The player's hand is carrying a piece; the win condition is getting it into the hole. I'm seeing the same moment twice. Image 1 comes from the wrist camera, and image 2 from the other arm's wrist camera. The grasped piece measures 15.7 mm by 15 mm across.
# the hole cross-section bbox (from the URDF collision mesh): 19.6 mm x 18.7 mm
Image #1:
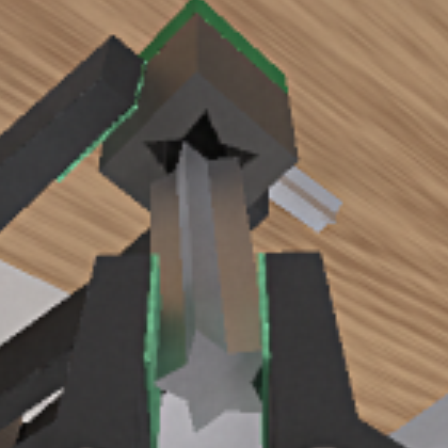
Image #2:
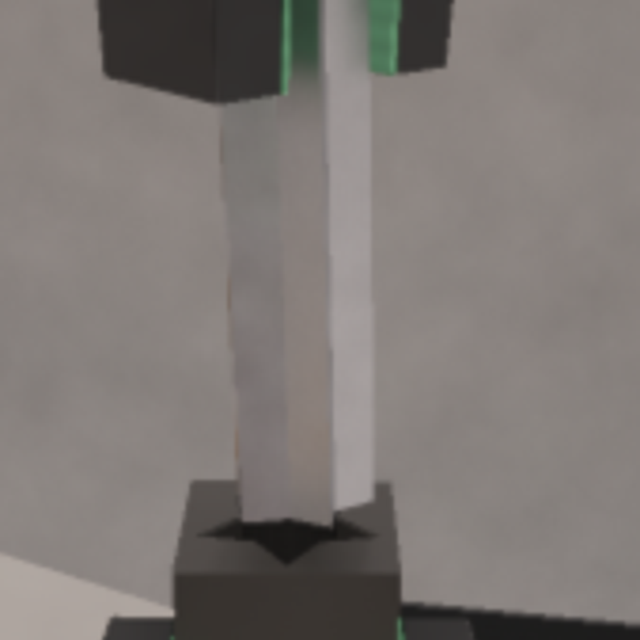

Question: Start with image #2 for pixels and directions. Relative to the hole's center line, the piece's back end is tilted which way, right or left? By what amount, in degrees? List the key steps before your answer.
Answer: Leading end at x=299, y=504
30 mm back along its center line: x=291, y=223
If it were straight, that would be at x=300, y=227
The difference has a component of 9.9 px left
At about 9.86 px/mm, that's 9.9 / 9.86 = 1.0 mm
Its back end leans asin(1.0 / 30) = 2° that way, so its leading end points right
Final answer: left, 2°
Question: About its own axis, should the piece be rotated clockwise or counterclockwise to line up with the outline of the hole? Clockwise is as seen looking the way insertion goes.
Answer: clockwise
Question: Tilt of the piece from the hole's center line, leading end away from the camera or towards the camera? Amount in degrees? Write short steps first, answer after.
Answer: Leading end at x=299, y=504
30 mm back along its center line: x=291, y=223
If it were straight, that would be at x=300, y=227
The difference has a component of 5.5 px away from the camera
At about 2.22 px/mm, that's 5.5 / 2.22 = 2.5 mm
Its back end leans asin(2.5 / 30) = 5° that way, so its leading end points towards the camera
Final answer: towards, 5°
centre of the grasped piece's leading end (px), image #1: x=198, y=183
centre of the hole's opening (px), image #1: x=198, y=166
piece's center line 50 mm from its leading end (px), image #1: x=211, y=330
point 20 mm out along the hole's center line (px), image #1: x=198, y=224
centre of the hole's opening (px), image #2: x=288, y=523
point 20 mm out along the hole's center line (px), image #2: x=288, y=349
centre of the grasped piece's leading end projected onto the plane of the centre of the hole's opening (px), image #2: x=299, y=529
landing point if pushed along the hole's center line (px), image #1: x=198, y=175
